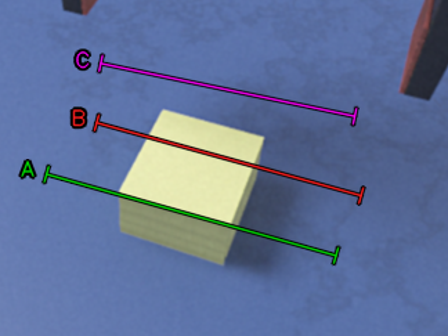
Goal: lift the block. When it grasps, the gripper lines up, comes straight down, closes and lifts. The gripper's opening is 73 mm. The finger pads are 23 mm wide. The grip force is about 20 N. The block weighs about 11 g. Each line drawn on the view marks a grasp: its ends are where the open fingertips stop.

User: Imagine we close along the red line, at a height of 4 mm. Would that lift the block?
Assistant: Yes.
